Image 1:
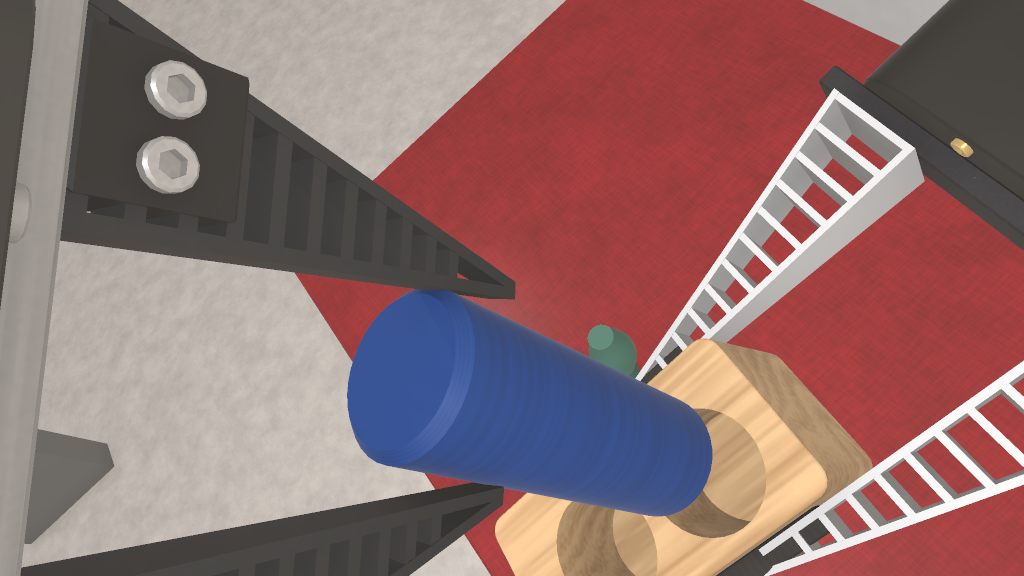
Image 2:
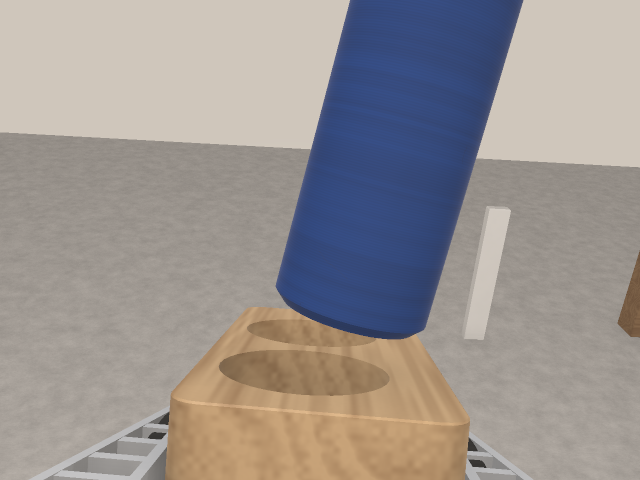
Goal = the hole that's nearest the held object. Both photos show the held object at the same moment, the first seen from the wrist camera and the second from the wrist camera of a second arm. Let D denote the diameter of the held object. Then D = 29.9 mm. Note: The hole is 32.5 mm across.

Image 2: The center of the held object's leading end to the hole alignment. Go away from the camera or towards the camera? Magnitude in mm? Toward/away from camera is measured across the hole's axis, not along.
2.5 mm towards
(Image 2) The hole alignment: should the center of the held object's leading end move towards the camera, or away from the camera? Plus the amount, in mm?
2.5 mm towards
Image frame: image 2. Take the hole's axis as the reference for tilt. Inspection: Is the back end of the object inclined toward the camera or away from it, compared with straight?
The back end is inclined 5° toward the camera.
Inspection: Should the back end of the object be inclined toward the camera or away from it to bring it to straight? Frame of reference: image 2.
The back end should be inclined 5° away from the camera.
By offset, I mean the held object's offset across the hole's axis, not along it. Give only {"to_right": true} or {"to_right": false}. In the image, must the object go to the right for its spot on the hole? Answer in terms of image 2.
{"to_right": false}
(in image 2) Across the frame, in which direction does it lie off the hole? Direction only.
right
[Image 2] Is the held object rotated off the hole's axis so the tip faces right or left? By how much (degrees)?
11 deg left
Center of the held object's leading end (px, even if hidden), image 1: (659, 455)
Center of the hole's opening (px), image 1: (702, 471)
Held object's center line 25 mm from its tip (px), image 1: (606, 437)
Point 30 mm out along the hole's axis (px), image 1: (649, 480)
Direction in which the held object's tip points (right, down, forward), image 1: [0.64, 0.34, 0.69]
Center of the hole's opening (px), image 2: (304, 369)
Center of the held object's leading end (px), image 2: (347, 313)
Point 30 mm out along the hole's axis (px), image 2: (316, 213)
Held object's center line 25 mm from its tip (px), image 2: (382, 188)
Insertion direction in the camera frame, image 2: [-0.08, 1.00, 0.05]
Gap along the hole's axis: 11.1 mm
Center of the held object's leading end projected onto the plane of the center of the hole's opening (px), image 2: (343, 369)
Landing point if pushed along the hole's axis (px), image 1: (678, 453)
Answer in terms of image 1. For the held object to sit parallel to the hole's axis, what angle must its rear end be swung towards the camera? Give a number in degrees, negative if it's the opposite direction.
0
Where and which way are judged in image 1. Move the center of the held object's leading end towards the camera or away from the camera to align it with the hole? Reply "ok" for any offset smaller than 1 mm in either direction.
Towards
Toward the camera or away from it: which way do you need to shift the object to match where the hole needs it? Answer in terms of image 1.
Toward
